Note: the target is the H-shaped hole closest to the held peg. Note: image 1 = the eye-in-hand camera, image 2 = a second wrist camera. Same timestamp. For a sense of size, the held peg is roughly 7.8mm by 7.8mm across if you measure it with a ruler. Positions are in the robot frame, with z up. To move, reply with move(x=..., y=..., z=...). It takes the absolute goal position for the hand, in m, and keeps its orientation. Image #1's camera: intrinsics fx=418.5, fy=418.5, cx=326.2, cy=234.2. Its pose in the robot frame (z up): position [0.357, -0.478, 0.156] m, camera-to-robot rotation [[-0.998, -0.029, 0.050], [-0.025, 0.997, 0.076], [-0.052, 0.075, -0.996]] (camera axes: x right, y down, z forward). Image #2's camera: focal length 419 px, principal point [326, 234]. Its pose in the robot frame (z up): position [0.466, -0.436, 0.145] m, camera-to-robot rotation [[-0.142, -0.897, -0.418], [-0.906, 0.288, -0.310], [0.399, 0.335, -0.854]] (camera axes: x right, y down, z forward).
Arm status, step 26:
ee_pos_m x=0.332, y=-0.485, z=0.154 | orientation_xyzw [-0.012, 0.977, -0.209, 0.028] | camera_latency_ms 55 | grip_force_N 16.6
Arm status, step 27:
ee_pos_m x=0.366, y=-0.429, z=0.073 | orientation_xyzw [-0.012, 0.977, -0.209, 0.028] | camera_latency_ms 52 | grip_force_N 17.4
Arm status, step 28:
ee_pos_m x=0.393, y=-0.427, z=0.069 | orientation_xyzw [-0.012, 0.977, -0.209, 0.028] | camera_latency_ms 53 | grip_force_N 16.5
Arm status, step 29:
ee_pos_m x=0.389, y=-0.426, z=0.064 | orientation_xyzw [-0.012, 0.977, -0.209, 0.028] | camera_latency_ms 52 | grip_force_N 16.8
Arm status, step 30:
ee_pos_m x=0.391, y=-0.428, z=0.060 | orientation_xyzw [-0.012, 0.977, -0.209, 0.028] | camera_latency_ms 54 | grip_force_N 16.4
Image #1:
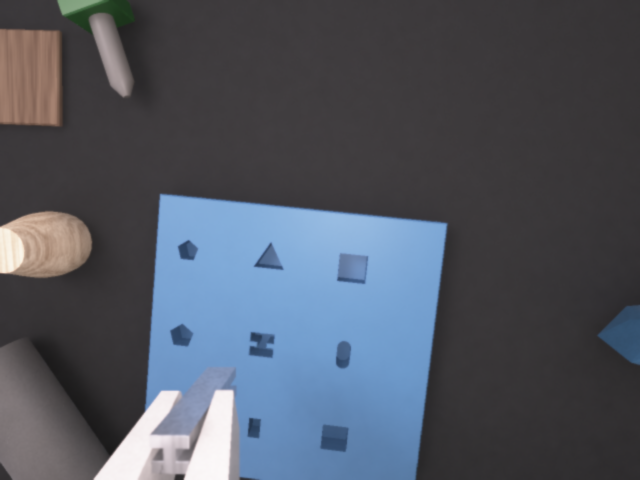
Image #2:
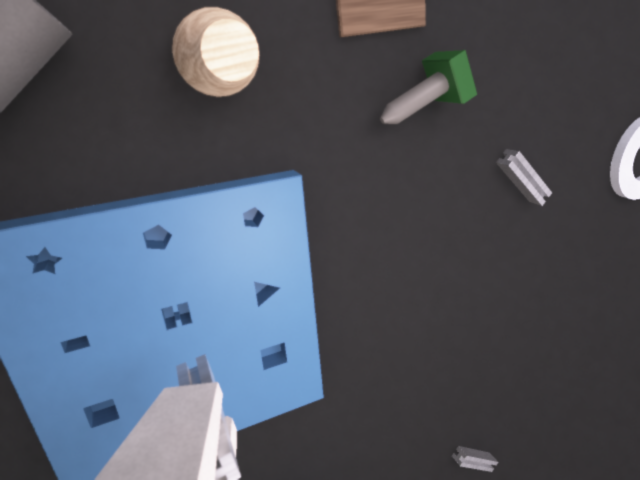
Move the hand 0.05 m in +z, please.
move(x=0.391, y=-0.428, z=0.110)
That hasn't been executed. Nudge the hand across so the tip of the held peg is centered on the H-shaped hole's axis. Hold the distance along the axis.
move(x=0.388, y=-0.426, z=0.060)
